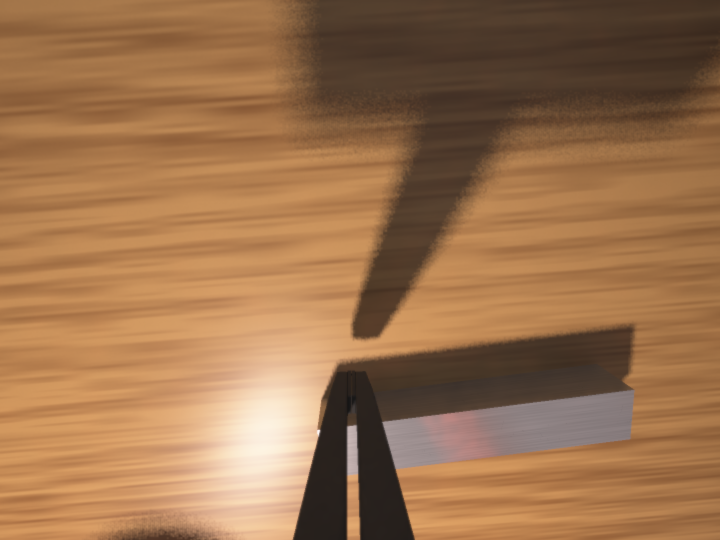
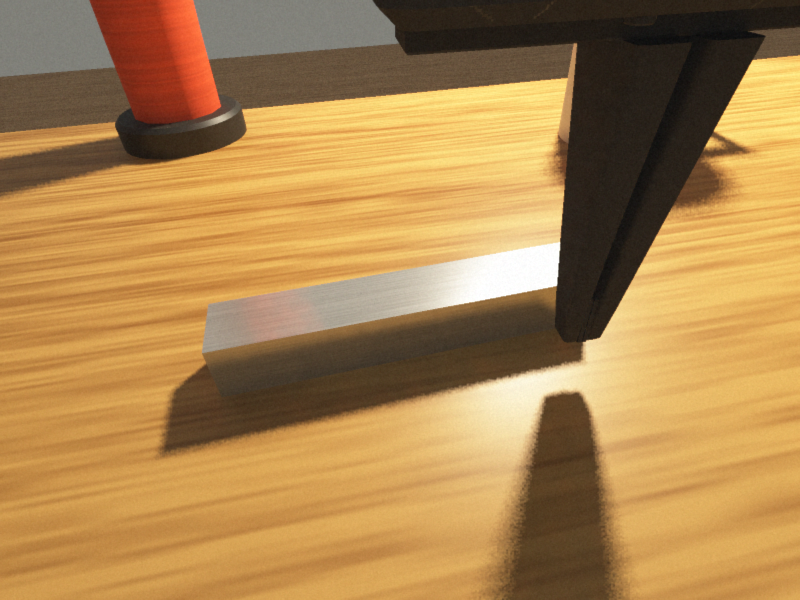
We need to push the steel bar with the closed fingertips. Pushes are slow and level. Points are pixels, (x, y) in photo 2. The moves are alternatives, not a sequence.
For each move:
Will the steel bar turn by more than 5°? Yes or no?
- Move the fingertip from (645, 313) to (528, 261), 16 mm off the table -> Yes
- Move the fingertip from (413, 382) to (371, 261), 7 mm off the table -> Yes
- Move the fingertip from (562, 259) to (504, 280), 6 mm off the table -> No
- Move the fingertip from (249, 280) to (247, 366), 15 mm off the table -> Yes
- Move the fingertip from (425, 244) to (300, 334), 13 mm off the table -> Yes
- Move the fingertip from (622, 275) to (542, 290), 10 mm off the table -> No
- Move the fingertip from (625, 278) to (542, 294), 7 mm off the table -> No
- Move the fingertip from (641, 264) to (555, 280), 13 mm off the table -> No
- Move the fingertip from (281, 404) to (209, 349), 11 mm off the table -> Yes
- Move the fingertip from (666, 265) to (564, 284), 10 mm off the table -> No
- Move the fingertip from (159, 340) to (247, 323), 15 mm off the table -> No
